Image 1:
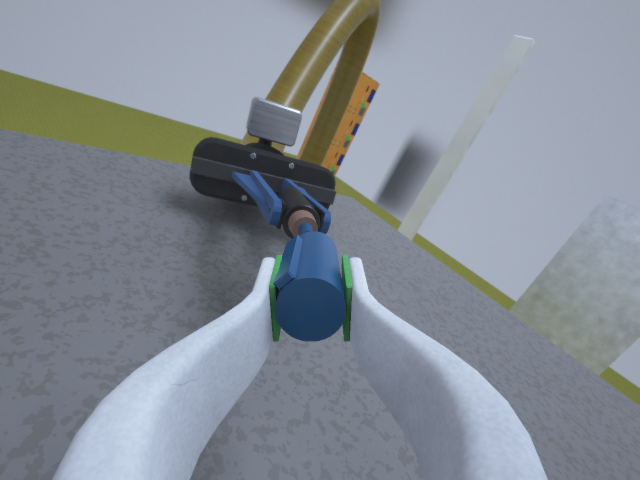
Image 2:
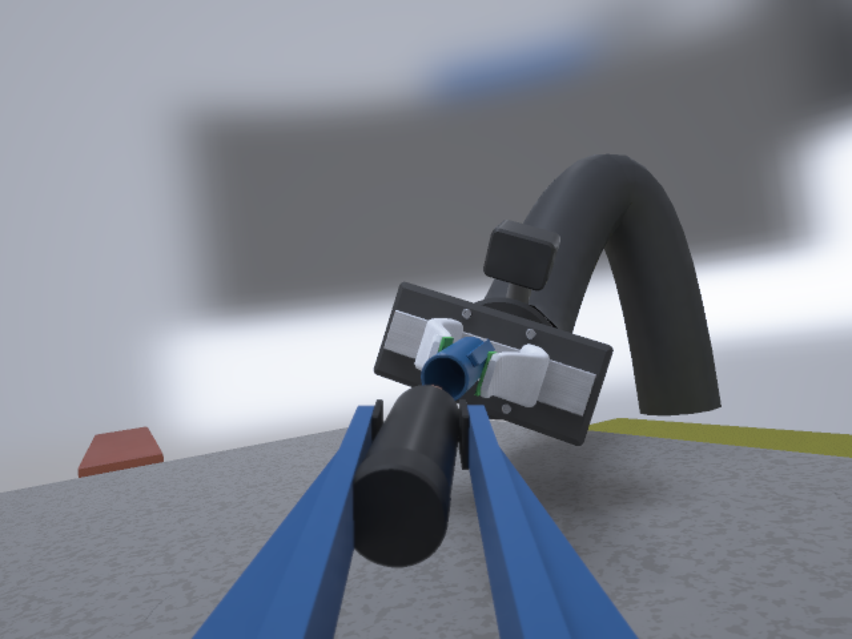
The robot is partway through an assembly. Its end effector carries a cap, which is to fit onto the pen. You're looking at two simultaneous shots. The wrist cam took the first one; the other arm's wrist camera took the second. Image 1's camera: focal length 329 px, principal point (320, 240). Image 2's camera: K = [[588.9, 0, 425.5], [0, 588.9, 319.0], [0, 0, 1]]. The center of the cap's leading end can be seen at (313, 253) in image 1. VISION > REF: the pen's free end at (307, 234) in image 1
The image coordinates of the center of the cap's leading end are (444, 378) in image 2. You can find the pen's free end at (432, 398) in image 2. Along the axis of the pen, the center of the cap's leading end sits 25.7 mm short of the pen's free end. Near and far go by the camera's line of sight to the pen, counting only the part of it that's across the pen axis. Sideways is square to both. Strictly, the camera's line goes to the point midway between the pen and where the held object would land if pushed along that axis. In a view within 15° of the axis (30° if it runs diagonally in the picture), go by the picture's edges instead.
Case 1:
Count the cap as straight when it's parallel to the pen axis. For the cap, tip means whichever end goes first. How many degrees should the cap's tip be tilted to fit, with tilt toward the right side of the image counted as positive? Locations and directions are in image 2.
11°

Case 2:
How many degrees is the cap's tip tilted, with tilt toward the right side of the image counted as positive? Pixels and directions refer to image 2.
-11°

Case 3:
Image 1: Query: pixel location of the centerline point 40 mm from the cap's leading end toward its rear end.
(310, 303)

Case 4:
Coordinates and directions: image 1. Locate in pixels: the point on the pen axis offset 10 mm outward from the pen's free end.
(311, 241)

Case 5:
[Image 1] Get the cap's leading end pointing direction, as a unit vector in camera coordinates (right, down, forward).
[0.00, -0.28, 0.96]

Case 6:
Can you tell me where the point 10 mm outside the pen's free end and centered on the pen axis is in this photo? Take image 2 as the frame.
(435, 389)

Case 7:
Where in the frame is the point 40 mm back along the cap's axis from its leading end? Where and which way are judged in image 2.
(469, 358)

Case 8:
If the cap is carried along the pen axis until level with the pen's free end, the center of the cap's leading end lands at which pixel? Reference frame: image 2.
(438, 398)

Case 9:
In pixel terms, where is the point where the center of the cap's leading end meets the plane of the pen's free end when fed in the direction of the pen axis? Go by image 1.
(304, 234)
